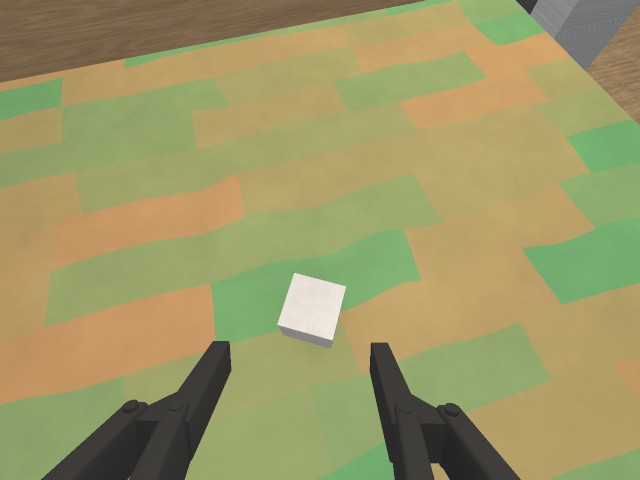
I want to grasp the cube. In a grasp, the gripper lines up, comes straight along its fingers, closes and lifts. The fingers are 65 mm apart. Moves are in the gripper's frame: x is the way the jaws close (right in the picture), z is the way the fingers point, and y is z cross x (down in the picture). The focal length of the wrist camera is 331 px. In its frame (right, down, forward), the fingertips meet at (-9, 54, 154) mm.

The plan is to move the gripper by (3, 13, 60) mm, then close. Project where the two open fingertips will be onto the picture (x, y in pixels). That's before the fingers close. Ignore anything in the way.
(261, 319) and (361, 320)

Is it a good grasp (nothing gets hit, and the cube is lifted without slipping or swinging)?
Yes.

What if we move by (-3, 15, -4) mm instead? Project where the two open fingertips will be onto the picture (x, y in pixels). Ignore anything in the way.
(223, 390) and (362, 391)

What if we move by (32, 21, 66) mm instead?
(306, 327) and (402, 328)
